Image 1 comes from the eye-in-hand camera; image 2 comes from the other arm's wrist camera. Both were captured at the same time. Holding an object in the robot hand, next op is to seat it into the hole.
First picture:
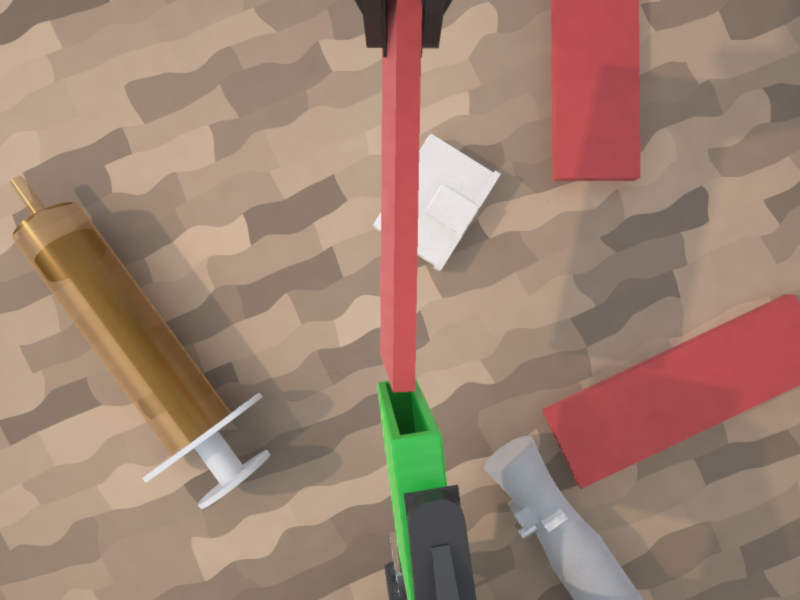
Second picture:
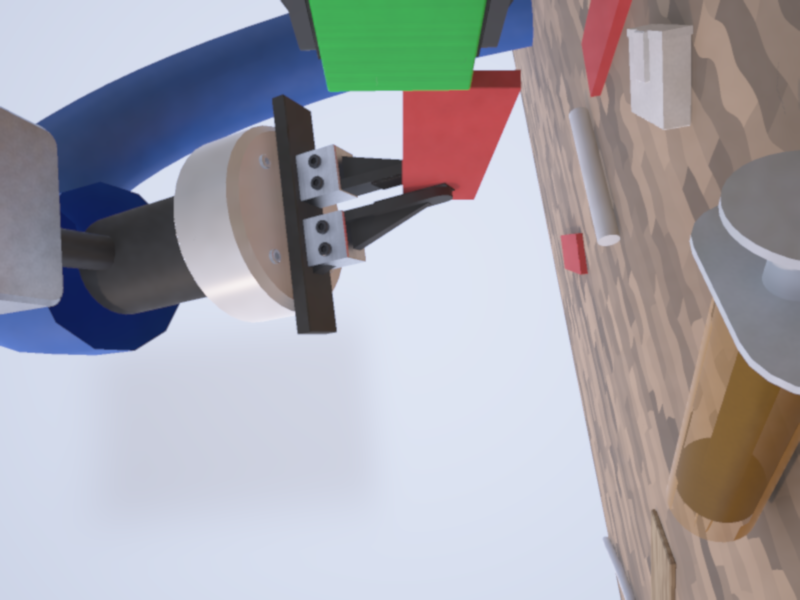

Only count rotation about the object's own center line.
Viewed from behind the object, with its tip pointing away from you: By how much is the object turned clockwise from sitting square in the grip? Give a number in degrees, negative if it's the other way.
-7
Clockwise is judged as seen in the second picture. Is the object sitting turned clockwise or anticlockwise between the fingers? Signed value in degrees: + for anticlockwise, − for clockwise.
-7
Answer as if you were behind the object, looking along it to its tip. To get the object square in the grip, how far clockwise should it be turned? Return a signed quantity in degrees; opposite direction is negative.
+7
